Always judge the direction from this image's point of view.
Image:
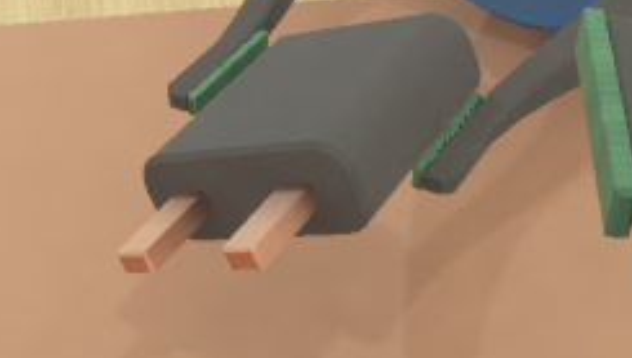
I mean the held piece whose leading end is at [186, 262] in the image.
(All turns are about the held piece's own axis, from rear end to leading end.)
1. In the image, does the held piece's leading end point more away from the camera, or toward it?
Toward
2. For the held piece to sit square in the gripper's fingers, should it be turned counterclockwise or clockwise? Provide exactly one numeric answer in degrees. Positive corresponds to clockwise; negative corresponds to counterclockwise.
+24
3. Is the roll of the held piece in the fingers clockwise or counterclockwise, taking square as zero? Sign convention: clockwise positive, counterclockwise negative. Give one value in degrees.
-24
